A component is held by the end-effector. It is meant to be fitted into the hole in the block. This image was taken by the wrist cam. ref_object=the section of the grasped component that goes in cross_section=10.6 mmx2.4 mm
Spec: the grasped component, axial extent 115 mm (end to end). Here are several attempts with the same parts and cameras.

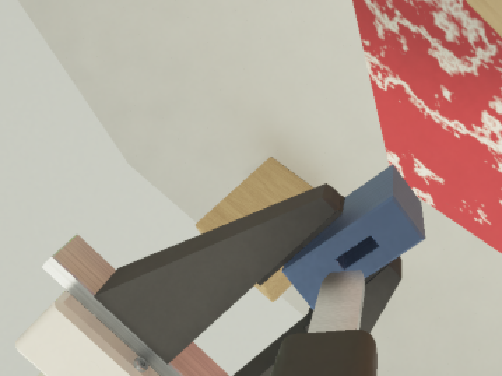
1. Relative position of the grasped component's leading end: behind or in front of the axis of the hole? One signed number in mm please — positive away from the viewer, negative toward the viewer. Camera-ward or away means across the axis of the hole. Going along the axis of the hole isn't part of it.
-1.4
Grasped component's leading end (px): (345, 273)
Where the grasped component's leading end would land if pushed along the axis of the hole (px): (349, 247)
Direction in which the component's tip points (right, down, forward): [0.14, -0.31, 0.94]

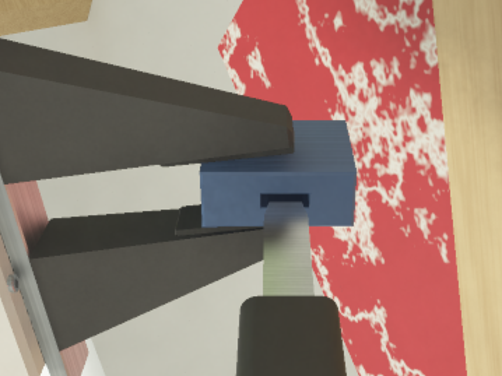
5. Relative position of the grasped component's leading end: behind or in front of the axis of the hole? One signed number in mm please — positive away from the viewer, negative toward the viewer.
0.0
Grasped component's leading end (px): (285, 204)
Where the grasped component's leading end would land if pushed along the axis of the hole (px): (285, 201)
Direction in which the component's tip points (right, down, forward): [-0.02, -0.51, 0.86]
